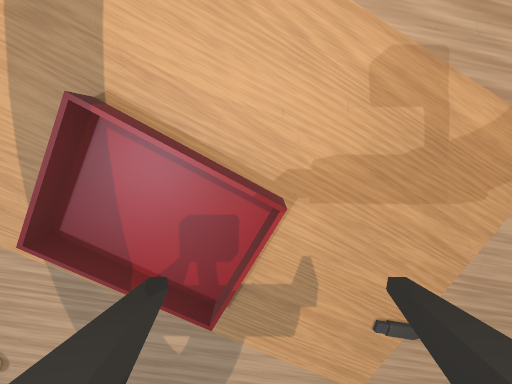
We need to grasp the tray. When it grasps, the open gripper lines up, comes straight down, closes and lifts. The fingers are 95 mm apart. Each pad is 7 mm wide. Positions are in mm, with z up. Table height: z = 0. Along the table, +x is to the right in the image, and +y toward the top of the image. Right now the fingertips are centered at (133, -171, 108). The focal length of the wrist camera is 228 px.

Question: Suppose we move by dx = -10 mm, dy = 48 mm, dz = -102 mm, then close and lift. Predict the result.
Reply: A finger hits the tray on the way in.
